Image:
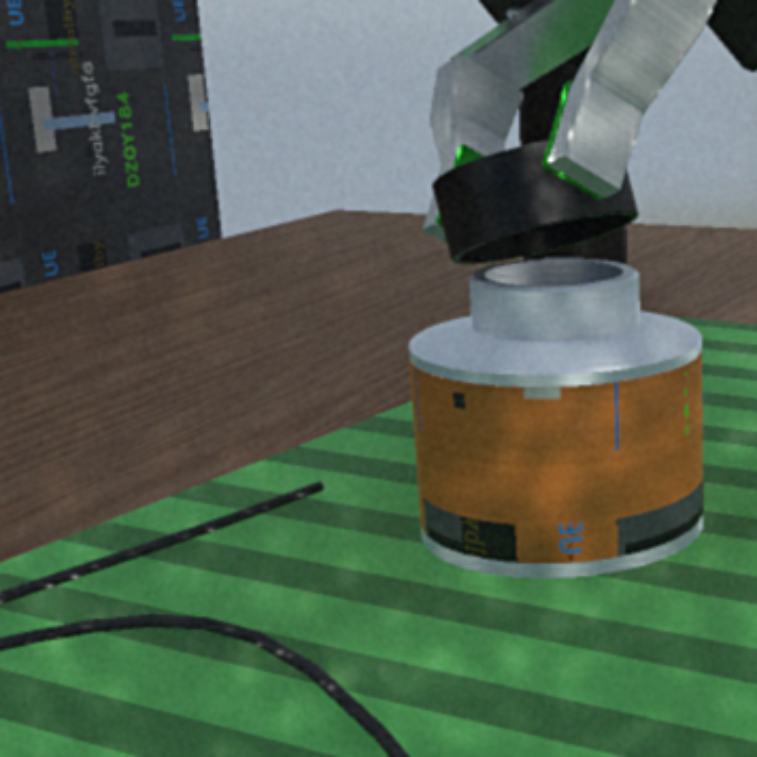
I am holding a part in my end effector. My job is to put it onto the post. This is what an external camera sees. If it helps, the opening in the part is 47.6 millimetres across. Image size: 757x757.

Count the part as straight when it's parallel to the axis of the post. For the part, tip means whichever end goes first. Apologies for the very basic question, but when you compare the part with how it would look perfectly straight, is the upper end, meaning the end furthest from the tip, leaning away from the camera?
Yes

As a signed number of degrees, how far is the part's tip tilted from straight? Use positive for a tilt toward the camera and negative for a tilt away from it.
+17.4°

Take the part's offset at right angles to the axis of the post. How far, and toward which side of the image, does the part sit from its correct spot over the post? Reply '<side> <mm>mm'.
left 2mm

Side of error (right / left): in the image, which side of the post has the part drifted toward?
Left

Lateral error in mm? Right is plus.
-2 mm

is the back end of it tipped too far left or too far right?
left

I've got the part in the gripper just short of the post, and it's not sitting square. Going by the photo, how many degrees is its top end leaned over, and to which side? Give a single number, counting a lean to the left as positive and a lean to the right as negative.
12.5°

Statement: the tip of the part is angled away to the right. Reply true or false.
true
